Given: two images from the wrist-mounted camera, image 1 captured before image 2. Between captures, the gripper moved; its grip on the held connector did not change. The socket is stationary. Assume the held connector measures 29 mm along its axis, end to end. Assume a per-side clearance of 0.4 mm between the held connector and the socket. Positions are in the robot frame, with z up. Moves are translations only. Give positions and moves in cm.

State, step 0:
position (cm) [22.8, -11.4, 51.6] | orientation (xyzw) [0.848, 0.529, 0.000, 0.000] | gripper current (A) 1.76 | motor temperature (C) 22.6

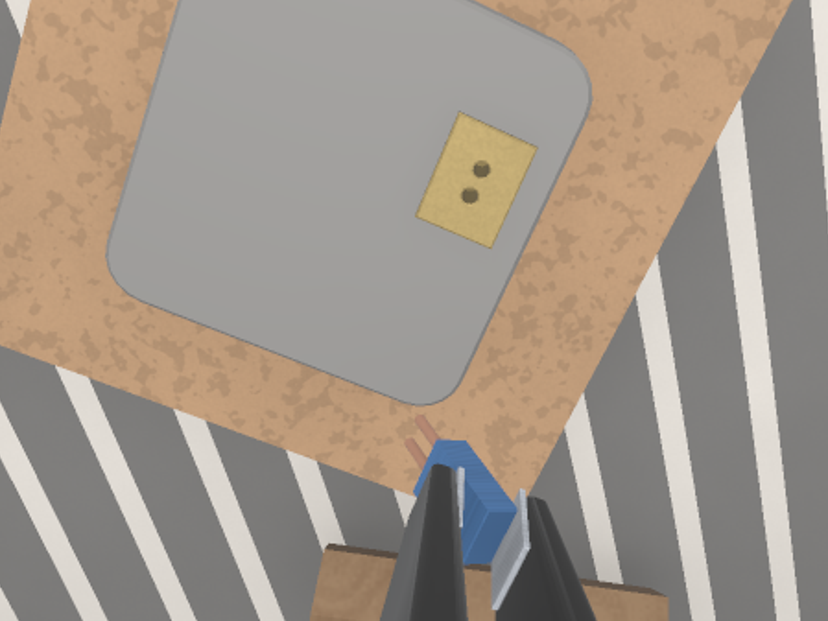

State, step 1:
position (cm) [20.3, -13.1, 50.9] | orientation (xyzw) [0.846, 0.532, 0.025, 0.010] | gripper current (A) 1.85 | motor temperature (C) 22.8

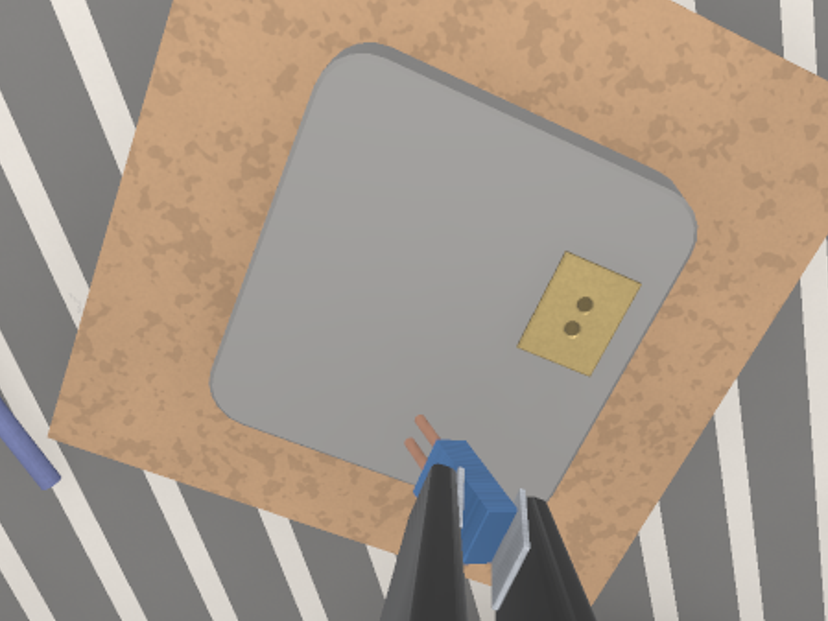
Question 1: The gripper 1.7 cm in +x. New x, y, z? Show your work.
Now at [20.3, -13.1, 50.9]
Move by [1.7, 0.0, 0.0]
x: 20.3 + 1.7 = 22.0
y: -13.1 + 0.0 = -13.1
z: 50.9 + 0.0 = 50.9
Answer: [22.0, -13.1, 50.9]
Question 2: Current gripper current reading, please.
1.85 A
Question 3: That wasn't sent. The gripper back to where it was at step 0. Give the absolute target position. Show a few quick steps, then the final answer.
Now at [20.3, -13.1, 50.9]
Move by [2.5, 1.7, 0.7]
x: 20.3 + 2.5 = 22.8
y: -13.1 + 1.7 = -11.4
z: 50.9 + 0.7 = 51.6
Answer: [22.8, -11.4, 51.6]
